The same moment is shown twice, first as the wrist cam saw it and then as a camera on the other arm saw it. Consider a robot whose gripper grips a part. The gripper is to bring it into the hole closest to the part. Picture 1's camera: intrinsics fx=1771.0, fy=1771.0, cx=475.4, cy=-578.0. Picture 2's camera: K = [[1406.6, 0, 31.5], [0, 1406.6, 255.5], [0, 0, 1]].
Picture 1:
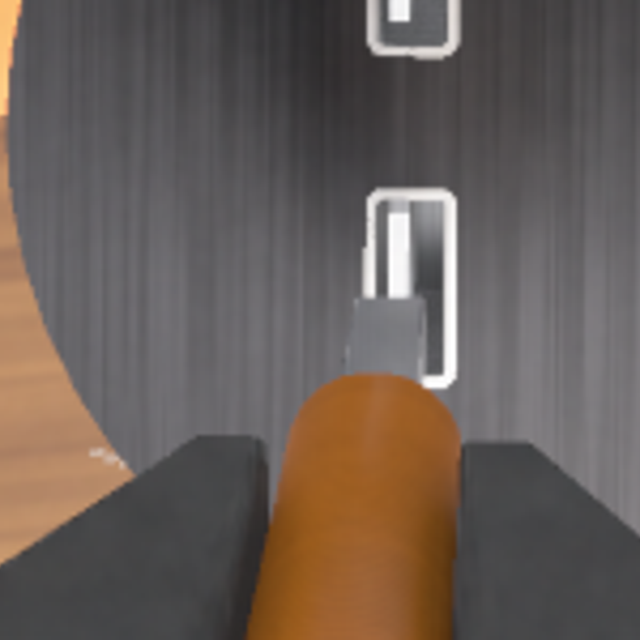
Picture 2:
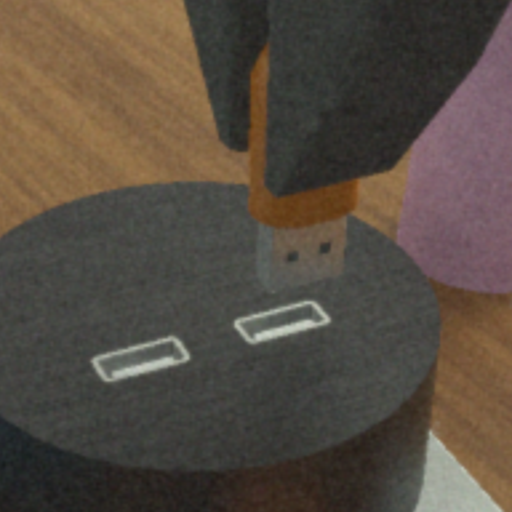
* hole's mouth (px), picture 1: (410, 288)
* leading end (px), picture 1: (389, 386)
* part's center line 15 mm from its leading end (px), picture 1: (370, 537)
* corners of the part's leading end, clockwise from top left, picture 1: (354, 293), (424, 294), (423, 479), (353, 478)
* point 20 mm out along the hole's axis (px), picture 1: (391, 463)
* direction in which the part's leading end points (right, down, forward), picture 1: [0.02, -0.02, 1.00]
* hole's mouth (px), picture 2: (281, 321)
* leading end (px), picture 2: (299, 276)
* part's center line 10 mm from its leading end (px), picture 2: (302, 219)
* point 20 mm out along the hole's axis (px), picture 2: (285, 209)
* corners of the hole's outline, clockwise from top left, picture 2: (237, 322), (310, 303), (326, 320), (251, 340)
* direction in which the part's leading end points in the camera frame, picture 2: [0.07, 0.83, 0.55]
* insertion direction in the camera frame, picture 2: [0.07, 0.83, 0.55]
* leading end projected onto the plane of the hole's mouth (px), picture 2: (297, 321)
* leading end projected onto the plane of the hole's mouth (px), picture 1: (397, 319)
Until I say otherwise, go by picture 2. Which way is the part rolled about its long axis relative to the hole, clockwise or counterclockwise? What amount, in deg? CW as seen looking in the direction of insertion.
0.0 degrees
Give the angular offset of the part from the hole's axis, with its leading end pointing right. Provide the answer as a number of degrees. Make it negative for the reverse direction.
0.0
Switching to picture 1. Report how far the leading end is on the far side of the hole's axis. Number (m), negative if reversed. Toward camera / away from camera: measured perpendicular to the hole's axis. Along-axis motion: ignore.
0.0023
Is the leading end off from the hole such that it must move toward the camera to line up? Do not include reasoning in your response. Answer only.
yes
